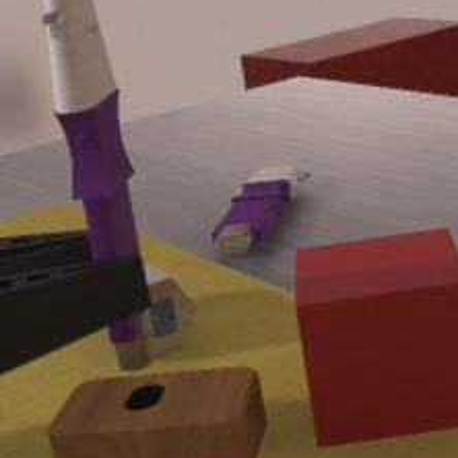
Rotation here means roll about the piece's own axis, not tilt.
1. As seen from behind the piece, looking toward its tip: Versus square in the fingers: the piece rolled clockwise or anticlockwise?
clockwise
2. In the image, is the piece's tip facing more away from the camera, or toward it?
away
